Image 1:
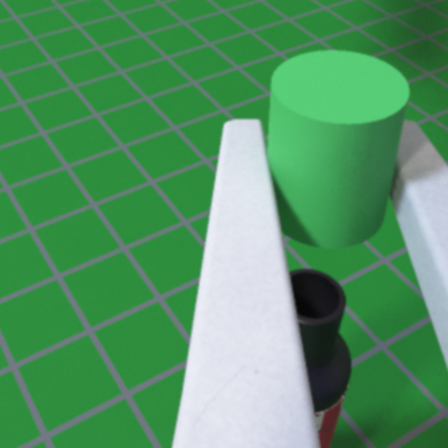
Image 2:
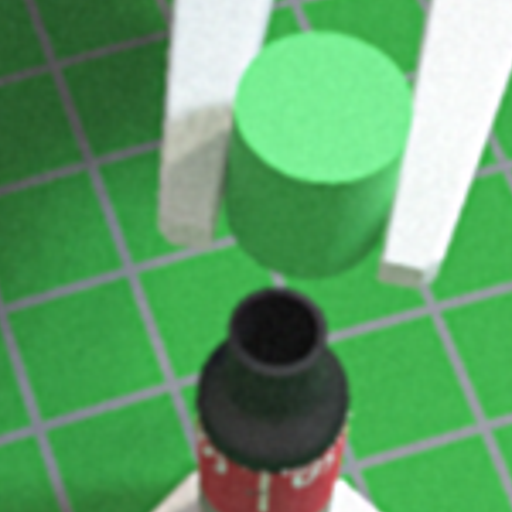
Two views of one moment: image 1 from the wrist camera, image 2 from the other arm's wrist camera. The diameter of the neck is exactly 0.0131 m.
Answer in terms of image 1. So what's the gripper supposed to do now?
Tilt the held cap's top 3° right, pivoting on its lower end. Shift the held cap 1 mm right and 3 mm farther from the camera. Then push it straight on.

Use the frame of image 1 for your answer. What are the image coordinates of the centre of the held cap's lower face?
[323, 206]

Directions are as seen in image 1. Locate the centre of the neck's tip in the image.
[310, 294]

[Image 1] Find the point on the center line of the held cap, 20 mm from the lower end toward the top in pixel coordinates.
[336, 101]

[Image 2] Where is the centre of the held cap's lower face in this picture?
[305, 209]

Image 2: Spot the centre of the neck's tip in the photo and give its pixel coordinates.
[277, 329]

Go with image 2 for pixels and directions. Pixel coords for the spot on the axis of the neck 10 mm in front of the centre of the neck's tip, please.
[280, 293]

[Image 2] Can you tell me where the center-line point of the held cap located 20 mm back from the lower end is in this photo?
[321, 119]

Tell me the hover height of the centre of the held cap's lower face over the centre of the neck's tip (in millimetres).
26 mm

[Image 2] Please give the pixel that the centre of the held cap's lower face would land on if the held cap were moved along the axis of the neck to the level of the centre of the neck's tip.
[296, 311]

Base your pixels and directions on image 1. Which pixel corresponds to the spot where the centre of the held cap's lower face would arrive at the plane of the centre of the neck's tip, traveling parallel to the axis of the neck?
[303, 308]

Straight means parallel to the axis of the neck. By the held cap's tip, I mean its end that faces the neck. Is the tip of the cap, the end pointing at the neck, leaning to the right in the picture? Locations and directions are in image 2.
No

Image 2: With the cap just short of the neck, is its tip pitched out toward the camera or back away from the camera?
Back away from the camera
